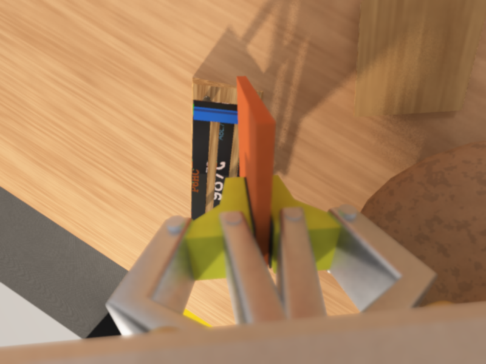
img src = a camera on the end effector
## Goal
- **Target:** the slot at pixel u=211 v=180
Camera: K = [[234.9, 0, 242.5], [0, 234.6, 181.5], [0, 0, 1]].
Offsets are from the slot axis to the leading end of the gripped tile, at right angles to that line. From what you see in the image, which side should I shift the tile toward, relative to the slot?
The left
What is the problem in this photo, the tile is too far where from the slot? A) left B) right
B
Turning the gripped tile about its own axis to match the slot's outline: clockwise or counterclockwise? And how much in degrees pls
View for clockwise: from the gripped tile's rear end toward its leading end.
9° clockwise
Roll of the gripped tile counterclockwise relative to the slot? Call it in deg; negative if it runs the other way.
9
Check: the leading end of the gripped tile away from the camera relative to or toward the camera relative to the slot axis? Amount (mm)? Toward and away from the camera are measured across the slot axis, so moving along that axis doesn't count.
21.5 mm toward
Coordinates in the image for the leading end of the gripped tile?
(242, 146)
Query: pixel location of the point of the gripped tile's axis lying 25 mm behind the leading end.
(247, 168)
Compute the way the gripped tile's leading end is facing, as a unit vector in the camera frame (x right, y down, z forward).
[-0.08, -0.53, 0.85]
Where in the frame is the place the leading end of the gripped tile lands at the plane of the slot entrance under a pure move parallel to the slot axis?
(242, 145)
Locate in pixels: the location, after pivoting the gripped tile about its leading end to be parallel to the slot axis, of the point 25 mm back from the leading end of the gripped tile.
(247, 168)
